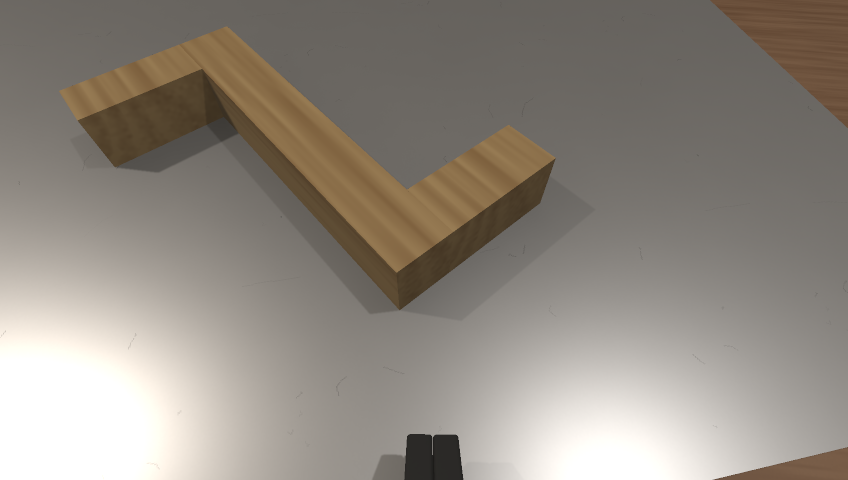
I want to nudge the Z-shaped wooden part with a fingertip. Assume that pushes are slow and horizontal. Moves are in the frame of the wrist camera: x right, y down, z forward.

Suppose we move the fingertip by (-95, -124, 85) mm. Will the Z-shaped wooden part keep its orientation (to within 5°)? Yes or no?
Yes

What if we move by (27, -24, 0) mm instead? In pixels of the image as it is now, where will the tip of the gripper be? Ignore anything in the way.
(533, 383)
